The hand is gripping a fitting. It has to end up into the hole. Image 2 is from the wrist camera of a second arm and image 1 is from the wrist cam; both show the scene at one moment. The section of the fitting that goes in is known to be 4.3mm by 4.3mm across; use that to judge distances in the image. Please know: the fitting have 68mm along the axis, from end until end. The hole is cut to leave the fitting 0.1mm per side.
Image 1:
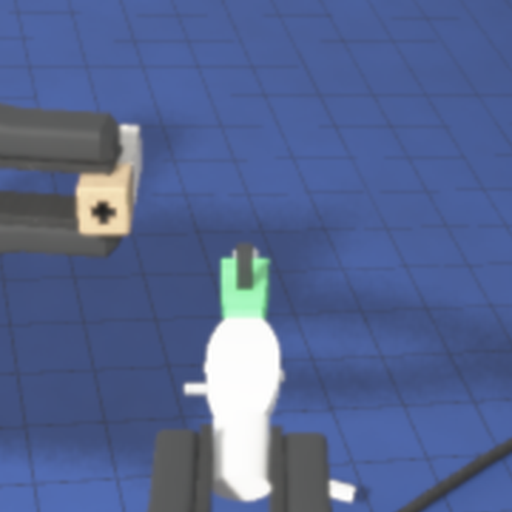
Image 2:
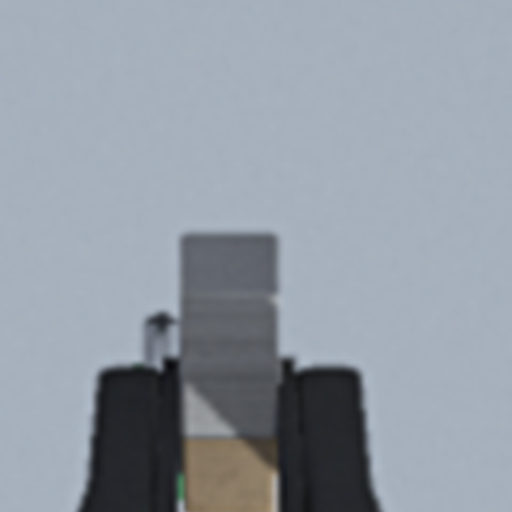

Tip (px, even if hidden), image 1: (245, 252)
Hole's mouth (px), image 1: (103, 212)
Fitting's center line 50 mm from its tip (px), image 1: (242, 412)
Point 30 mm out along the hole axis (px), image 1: (84, 297)
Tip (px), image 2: (162, 320)
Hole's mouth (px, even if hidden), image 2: (229, 486)
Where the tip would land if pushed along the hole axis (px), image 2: (162, 319)
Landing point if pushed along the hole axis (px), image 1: (245, 251)
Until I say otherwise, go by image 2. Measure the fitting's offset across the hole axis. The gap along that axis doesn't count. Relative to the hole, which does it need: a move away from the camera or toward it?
toward
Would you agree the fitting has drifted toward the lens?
No
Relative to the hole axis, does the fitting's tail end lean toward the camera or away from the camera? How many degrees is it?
Unclear from this view: probably between 9 deg toward and 24 deg away. A closer look or another angle would help.
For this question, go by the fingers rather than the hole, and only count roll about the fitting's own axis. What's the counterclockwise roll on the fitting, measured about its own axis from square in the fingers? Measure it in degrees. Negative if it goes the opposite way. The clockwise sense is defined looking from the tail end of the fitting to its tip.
1
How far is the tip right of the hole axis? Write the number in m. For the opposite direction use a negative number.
-0.007
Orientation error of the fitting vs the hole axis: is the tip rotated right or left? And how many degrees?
Unclear from this view: somewhere between 17 deg left and 15 deg right. A closer look or another angle would help.
